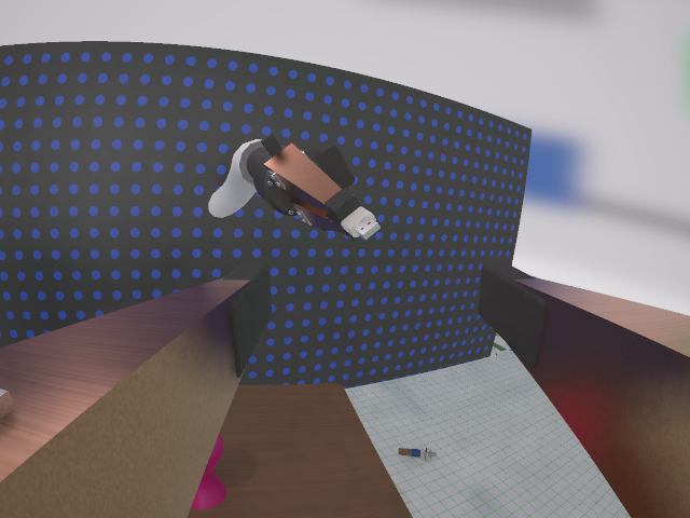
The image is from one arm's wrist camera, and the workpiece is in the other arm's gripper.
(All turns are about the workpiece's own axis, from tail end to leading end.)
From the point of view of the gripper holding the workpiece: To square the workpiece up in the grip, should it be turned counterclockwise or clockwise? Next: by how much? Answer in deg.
counterclockwise, 2°
